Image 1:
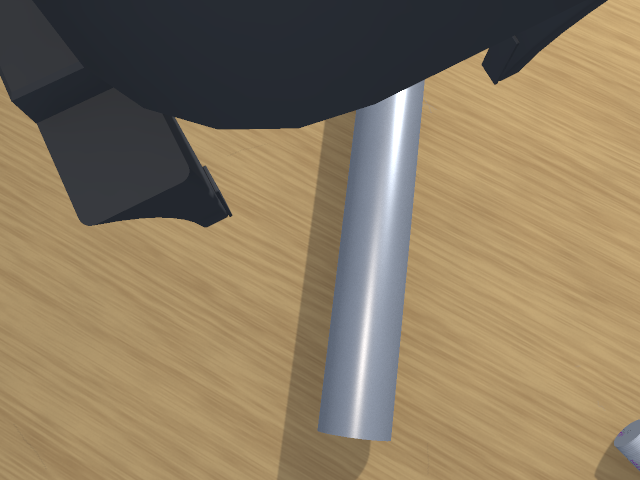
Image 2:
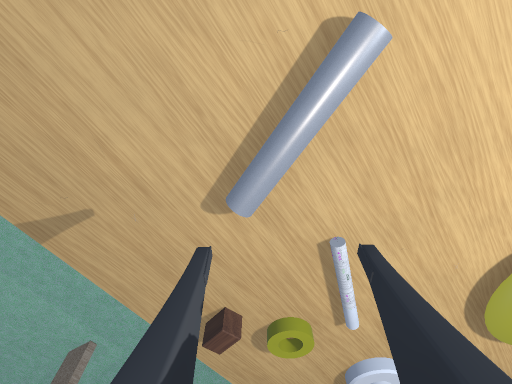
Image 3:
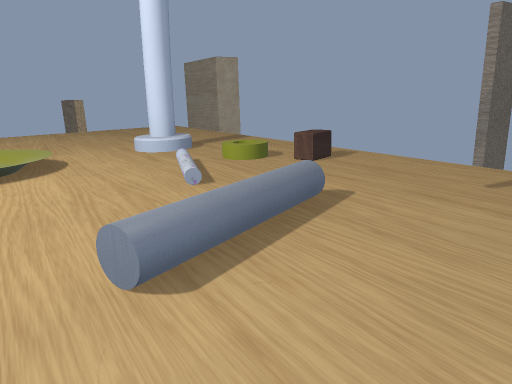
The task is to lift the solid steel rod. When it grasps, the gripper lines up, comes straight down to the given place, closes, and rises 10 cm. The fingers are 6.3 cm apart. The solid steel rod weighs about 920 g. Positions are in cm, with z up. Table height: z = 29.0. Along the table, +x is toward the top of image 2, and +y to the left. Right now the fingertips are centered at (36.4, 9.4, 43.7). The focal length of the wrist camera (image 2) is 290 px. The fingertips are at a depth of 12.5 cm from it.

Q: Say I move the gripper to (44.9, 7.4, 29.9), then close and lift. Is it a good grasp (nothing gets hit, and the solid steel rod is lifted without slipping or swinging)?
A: No

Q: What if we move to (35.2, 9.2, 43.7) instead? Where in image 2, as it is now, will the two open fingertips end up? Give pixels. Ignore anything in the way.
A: (217, 271) and (356, 269)

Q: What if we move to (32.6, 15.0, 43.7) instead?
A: (107, 308) and (232, 306)
